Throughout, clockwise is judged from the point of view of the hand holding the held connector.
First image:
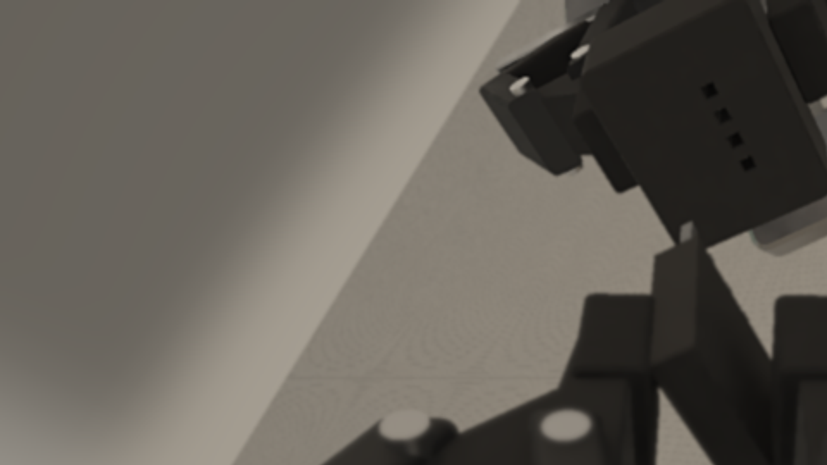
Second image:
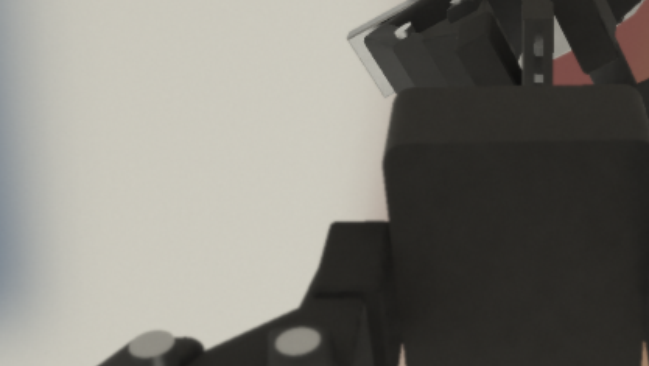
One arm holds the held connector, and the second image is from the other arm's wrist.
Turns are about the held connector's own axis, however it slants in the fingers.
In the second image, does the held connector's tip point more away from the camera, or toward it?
Toward
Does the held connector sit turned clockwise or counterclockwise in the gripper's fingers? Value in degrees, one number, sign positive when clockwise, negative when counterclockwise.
-28
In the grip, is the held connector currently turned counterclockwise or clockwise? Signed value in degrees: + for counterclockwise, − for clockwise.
28
